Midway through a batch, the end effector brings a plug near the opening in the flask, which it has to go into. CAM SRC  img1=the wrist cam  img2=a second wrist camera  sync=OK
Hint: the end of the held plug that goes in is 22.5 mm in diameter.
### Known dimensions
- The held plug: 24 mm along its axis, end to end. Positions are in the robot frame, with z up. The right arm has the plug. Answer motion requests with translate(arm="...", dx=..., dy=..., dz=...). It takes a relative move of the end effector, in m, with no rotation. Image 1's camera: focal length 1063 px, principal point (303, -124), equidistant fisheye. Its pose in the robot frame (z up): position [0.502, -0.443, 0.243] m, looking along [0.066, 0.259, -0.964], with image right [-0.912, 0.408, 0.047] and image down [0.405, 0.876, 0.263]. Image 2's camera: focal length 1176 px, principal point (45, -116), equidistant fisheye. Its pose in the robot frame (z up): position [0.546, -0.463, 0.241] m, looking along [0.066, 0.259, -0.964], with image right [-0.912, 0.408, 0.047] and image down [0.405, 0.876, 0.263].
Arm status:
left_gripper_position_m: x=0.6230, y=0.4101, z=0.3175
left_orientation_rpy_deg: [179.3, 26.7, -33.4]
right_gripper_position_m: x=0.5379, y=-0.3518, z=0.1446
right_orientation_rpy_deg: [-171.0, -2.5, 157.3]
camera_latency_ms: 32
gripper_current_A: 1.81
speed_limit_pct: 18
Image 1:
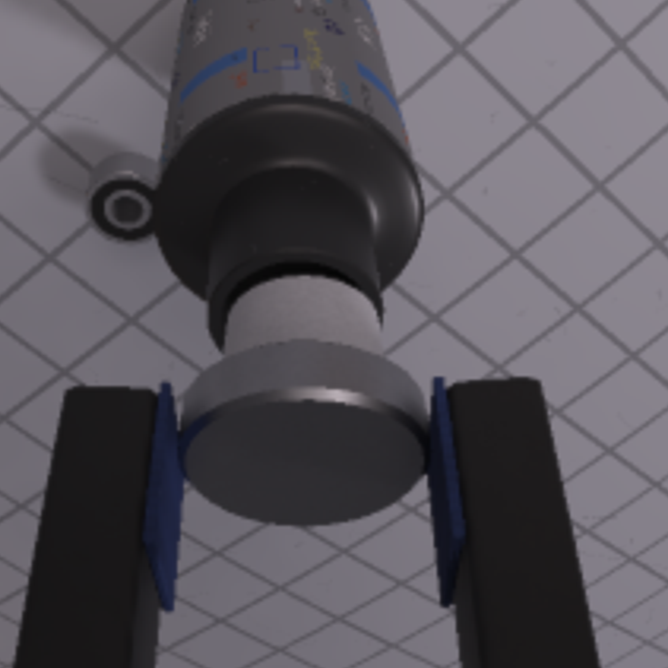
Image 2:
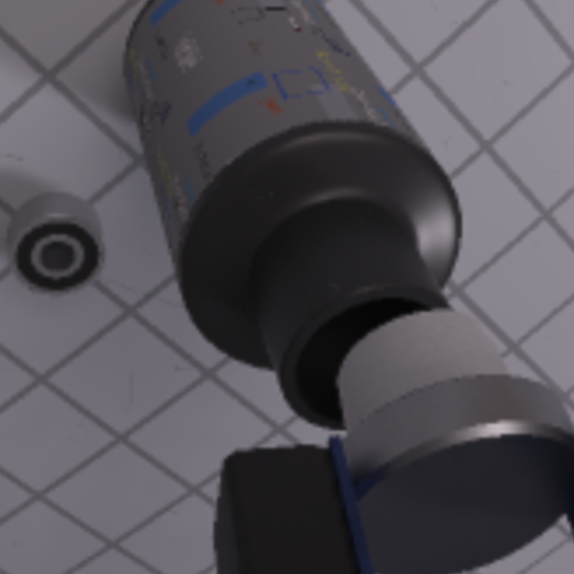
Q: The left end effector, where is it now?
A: x=0.6230, y=0.4101, z=0.3175
